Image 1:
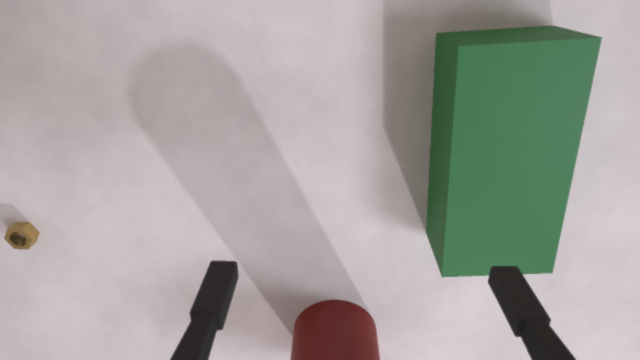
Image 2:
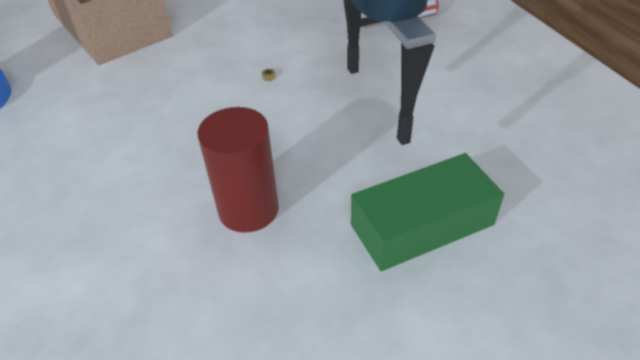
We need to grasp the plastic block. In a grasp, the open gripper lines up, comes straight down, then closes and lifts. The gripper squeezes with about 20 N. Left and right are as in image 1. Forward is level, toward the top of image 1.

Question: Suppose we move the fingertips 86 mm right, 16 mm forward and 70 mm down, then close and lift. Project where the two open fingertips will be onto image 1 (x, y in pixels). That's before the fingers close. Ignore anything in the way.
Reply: [456, 145] and [637, 148]

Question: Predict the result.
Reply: A finger hits the plastic block on the way in.

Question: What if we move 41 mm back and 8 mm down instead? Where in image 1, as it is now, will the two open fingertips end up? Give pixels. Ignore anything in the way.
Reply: [251, 342] and [463, 347]

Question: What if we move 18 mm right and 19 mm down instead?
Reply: [298, 237] and [522, 241]
